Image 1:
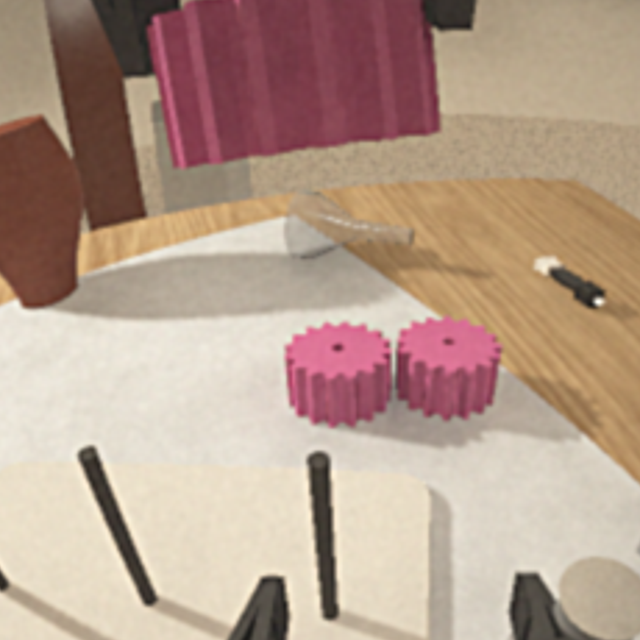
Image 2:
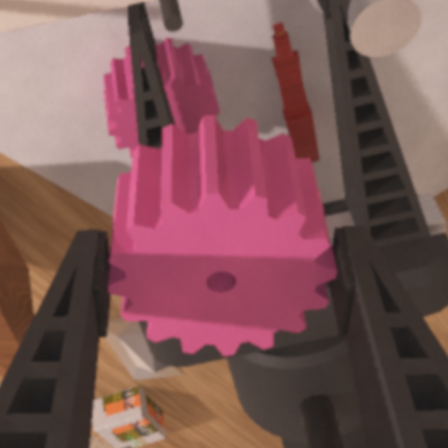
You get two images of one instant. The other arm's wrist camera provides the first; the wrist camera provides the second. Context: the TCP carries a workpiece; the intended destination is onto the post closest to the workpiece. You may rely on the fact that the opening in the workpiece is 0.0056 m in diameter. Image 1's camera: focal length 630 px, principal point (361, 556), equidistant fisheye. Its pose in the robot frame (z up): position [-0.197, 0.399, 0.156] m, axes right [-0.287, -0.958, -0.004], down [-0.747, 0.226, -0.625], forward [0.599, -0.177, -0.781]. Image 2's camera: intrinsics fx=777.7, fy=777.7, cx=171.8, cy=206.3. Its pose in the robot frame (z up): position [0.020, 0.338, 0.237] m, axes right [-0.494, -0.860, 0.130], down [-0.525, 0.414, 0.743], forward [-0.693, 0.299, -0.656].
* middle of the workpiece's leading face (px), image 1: (306, 143)
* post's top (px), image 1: (318, 458)
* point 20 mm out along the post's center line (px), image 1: (313, 383)
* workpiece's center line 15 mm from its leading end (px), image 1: (294, 55)
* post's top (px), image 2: (173, 24)
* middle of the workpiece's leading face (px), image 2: (216, 200)
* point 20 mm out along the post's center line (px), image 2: (184, 71)
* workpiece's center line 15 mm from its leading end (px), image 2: (219, 249)
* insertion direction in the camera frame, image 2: [-0.13, -0.74, 0.66]
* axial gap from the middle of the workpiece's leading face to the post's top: 66.6 mm
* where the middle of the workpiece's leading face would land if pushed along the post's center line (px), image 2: (174, 14)
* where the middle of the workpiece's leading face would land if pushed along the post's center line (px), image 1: (323, 450)

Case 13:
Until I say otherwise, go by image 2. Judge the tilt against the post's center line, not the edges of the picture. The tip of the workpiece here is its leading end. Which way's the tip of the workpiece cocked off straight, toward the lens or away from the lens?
Away

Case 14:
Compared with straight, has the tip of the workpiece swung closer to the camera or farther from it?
farther

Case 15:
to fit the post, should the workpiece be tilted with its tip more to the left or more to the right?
left

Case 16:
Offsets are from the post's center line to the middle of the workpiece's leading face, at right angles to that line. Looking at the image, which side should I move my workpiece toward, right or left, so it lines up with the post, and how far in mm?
Left, 0.8 mm

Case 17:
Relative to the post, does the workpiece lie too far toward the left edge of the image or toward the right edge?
It lies too far toward the right edge.

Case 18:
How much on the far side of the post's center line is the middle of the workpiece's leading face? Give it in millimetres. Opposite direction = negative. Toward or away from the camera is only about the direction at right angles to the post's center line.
-2.8

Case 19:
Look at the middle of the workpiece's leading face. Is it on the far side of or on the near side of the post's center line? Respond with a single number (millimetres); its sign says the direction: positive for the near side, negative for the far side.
2.8
